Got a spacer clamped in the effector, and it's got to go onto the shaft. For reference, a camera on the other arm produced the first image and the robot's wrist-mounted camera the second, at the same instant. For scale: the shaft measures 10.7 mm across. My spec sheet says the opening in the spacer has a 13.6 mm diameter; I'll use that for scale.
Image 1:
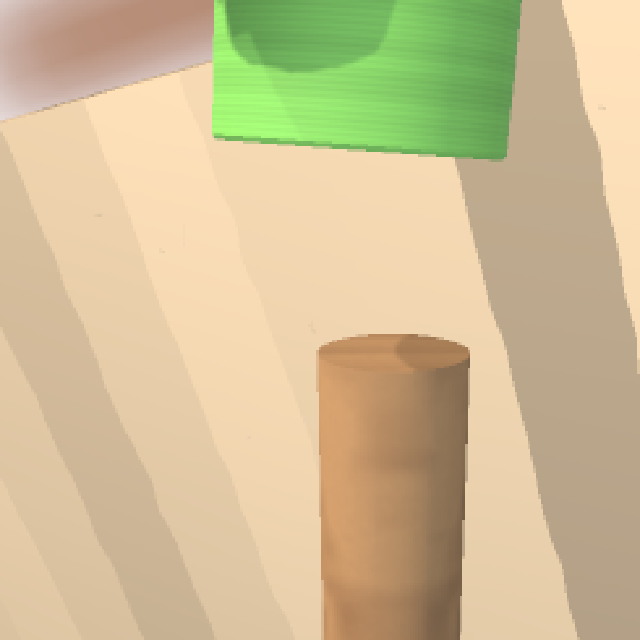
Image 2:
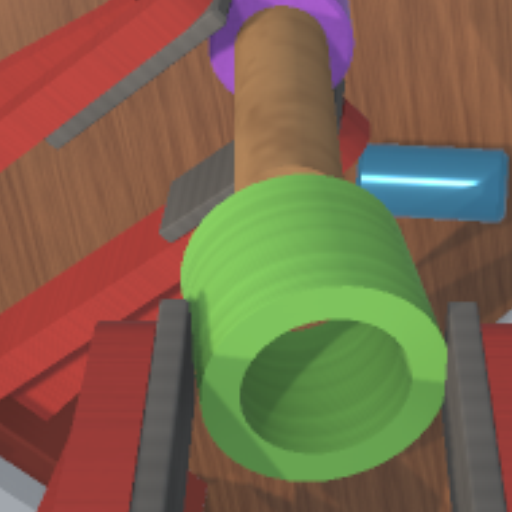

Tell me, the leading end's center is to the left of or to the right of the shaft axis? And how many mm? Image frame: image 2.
0.0 mm

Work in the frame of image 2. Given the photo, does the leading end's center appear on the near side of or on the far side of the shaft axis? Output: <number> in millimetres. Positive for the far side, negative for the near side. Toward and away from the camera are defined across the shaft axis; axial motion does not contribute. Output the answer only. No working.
-3.0

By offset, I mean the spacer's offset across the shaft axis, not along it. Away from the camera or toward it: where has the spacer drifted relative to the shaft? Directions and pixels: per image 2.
Toward it

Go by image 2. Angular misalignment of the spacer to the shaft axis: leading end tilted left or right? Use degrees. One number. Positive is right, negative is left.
-7

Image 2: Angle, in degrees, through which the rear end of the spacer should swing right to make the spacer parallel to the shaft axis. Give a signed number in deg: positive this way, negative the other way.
-7

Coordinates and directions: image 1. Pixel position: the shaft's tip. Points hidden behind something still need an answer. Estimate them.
(393, 352)

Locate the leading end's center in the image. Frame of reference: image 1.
(359, 150)

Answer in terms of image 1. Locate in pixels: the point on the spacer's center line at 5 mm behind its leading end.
(364, 67)

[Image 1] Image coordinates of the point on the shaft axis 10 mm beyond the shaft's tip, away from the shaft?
(394, 201)

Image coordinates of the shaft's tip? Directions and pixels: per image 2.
(290, 213)

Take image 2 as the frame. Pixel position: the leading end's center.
(293, 269)

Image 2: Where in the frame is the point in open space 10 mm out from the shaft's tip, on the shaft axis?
(294, 276)

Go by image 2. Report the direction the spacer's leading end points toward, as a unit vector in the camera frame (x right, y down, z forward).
[-0.18, -0.59, 0.79]

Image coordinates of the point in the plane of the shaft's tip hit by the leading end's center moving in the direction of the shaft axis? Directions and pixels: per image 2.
(289, 186)

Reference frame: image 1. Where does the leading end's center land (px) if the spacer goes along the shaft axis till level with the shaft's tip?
(360, 345)
